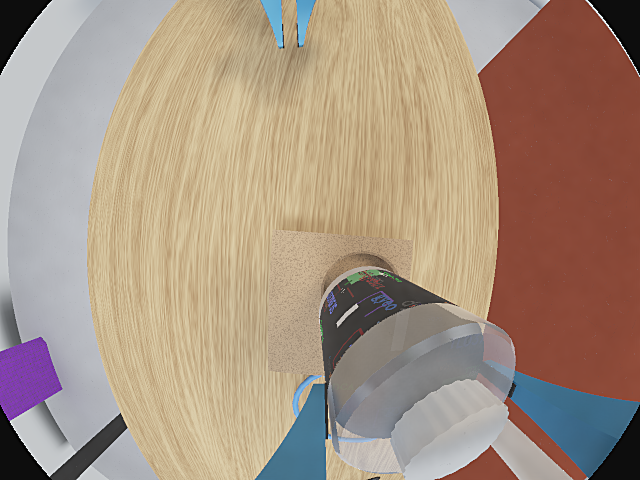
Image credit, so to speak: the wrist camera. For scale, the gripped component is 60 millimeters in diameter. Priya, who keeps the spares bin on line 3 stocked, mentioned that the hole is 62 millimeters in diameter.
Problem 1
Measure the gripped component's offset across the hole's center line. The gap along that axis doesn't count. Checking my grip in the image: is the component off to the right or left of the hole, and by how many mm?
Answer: Left, 5 mm

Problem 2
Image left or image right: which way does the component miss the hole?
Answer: Image left

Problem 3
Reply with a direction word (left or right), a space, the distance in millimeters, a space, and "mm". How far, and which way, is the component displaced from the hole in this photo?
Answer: left 5 mm

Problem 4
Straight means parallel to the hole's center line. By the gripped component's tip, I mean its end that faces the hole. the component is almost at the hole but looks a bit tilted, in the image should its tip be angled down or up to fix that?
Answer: its tip should be angled down.

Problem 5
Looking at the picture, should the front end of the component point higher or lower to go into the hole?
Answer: lower

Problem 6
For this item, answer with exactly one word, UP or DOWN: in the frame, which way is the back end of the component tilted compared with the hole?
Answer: DOWN

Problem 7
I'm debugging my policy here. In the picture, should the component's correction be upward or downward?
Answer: Upward

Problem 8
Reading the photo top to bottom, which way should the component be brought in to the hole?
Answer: Toward the top

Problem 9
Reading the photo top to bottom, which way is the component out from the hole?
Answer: Toward the bottom

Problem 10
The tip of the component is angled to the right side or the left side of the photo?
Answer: It is angled to the left side.
